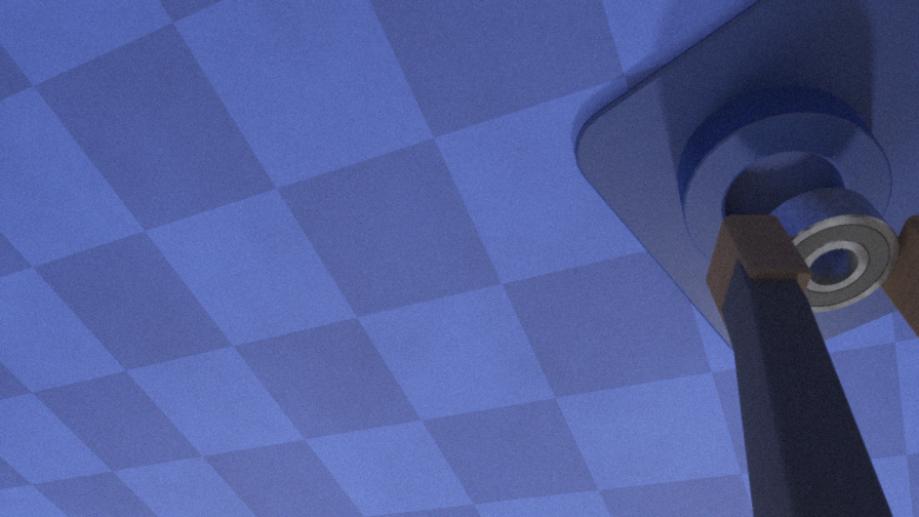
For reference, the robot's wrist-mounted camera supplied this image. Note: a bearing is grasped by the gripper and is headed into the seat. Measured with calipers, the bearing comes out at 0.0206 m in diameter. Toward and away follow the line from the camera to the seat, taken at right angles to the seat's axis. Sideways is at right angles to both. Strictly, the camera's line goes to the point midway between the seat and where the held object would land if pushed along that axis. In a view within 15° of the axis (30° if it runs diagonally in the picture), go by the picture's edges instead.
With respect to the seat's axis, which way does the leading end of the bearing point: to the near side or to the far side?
near side
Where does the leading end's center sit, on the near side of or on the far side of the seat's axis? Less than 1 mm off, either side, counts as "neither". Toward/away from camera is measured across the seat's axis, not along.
far side
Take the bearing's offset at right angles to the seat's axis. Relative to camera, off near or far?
Far
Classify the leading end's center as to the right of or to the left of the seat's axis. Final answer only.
right
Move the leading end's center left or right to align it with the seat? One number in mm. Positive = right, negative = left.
-2.2
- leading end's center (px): (813, 237)
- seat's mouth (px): (784, 203)
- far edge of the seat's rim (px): (801, 244)
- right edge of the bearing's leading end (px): (875, 211)
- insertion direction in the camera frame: [0.16, -0.59, 0.79]
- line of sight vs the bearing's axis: 44°
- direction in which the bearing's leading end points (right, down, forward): [0.00, -0.62, 0.79]
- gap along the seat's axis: 10.7 mm
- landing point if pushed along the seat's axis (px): (799, 205)
